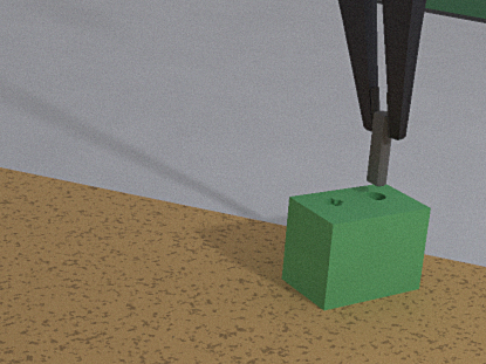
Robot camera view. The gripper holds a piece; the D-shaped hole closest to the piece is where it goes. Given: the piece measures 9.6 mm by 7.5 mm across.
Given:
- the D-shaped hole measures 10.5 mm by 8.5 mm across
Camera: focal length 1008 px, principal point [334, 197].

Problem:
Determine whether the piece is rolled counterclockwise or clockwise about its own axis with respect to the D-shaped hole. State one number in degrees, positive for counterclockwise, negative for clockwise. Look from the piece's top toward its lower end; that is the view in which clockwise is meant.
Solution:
0

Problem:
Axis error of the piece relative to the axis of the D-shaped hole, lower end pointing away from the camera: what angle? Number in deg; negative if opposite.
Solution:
0

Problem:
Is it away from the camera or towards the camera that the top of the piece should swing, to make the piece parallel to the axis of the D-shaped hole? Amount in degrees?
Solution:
0°

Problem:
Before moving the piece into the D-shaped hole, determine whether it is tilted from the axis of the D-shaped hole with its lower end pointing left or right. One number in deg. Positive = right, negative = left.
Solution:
0

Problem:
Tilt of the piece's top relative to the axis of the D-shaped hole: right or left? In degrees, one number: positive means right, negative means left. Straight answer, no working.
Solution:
0

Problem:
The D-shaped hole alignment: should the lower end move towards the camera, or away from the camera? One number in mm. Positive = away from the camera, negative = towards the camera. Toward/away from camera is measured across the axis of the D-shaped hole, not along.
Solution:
-0.1

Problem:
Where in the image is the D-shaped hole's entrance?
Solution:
[374, 195]

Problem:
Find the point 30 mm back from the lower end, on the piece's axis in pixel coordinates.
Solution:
[383, 120]

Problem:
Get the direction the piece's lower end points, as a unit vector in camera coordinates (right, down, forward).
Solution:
[-0.10, 0.93, 0.34]

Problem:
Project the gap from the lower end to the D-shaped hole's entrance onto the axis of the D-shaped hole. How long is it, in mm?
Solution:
6.2 mm

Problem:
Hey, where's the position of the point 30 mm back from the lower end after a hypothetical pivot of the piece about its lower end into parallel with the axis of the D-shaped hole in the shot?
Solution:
[383, 121]

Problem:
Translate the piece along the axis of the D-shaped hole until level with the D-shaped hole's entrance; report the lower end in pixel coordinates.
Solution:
[374, 195]
